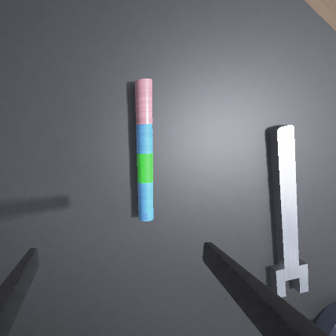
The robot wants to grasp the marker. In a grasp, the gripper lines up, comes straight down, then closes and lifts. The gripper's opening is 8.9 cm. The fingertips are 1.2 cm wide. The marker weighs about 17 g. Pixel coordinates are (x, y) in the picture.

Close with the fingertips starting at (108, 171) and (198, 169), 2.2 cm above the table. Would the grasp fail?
Yes.
